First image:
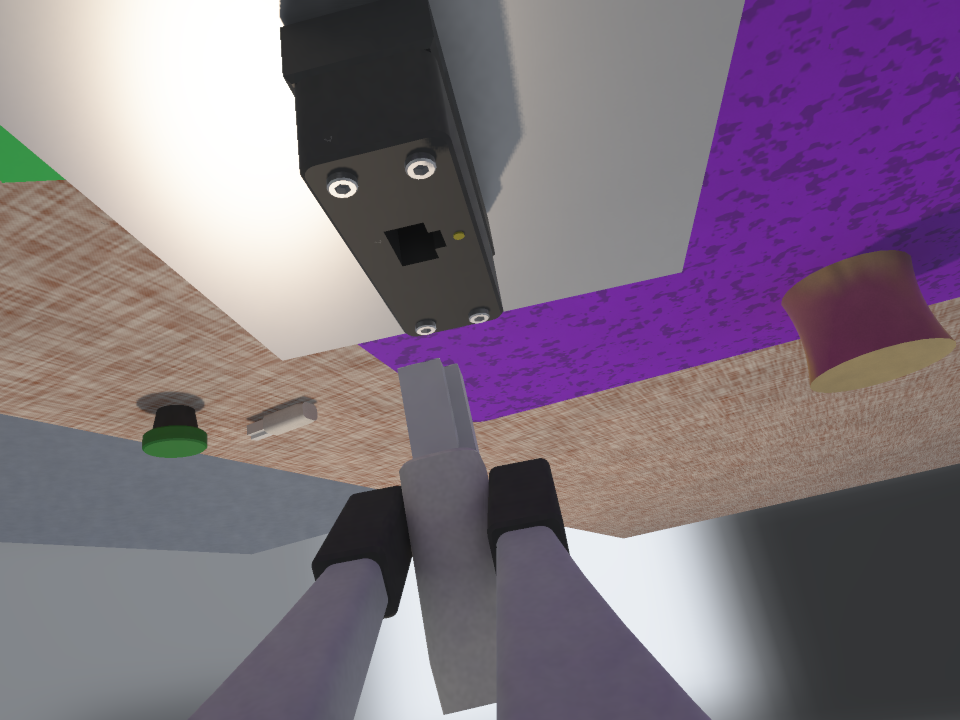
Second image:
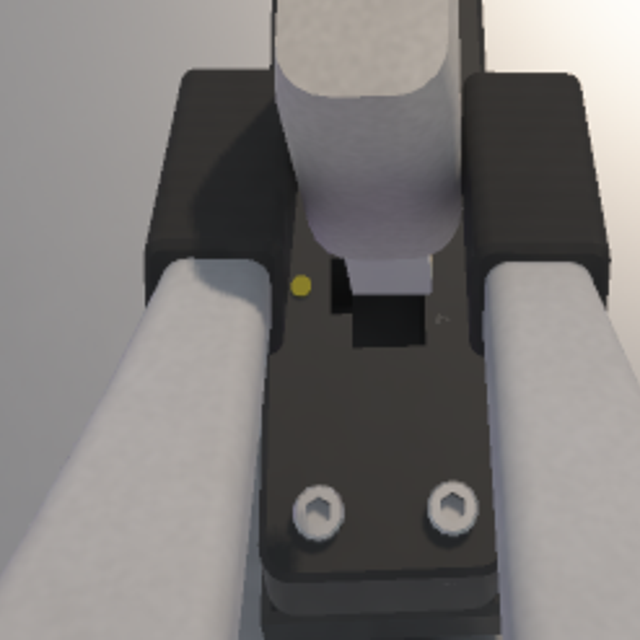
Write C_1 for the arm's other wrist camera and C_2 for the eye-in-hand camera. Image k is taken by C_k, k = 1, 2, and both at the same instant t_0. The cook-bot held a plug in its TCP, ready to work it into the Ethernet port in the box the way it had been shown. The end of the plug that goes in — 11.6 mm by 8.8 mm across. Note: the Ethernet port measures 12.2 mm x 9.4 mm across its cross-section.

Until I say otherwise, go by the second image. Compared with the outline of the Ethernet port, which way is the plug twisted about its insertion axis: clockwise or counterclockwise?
It's twisted clockwise.
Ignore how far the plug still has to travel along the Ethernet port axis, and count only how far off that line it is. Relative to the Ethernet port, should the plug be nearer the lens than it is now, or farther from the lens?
Farther
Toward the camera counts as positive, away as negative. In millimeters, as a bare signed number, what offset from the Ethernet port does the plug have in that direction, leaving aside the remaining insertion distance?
4
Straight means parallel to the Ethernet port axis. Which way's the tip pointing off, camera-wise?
Away from the camera.
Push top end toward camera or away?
away
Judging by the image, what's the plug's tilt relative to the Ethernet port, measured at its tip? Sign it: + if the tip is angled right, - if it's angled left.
3°
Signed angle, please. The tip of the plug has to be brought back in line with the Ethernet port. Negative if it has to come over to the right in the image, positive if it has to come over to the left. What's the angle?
3°
